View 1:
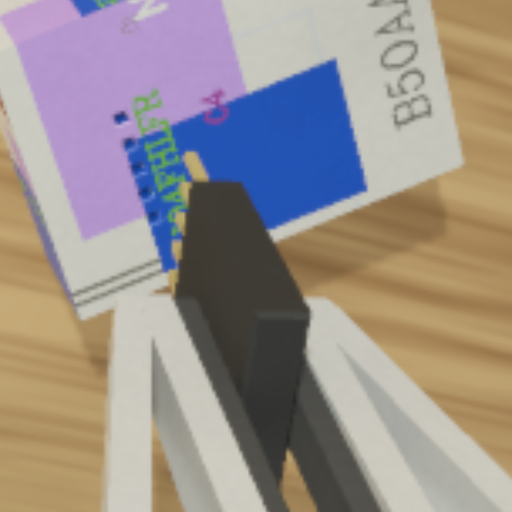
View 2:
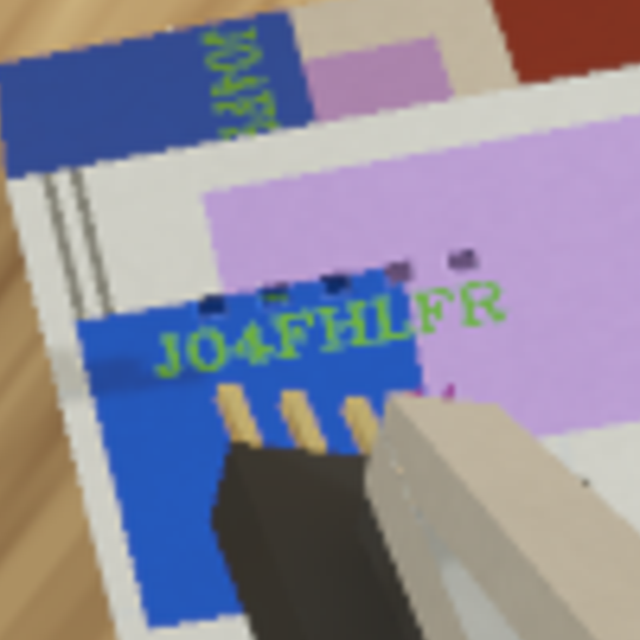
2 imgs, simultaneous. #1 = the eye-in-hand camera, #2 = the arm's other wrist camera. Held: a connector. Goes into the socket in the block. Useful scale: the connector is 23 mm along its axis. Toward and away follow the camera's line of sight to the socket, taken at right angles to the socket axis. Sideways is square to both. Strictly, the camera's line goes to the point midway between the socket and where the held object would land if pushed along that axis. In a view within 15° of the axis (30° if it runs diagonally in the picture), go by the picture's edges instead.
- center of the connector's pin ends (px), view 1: (180, 215)
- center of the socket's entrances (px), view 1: (138, 169)
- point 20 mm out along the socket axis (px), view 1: (245, 328)
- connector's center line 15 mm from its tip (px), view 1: (234, 332)
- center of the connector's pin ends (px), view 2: (353, 405)
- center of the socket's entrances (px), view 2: (335, 285)
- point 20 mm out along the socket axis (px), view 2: (419, 631)
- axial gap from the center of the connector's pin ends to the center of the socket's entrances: 6.5 mm
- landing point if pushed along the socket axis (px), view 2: (329, 302)
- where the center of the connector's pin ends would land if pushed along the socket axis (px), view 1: (149, 169)
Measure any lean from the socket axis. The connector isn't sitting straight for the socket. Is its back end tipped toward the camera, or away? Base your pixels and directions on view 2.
Toward
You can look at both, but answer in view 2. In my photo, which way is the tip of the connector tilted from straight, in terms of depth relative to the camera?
Away from the camera
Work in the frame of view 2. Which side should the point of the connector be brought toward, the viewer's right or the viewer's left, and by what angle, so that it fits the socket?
The viewer's right, 7°
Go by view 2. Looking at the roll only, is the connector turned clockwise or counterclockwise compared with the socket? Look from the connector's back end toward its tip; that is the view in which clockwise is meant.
clockwise
